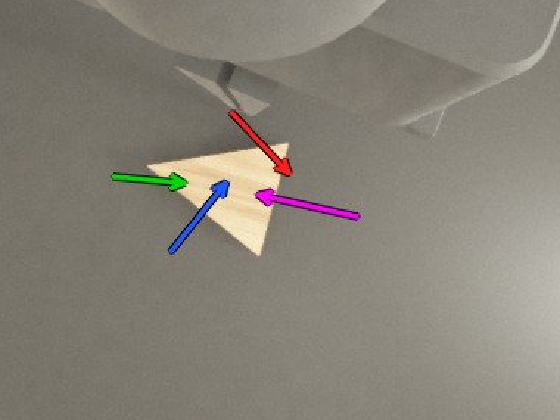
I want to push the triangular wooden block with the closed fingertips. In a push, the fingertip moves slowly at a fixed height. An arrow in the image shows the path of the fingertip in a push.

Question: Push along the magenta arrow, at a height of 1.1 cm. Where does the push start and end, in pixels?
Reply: From (356, 216) to (258, 194)

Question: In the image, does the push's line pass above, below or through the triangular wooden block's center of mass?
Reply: Through it

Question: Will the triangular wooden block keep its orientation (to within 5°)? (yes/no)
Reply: yes
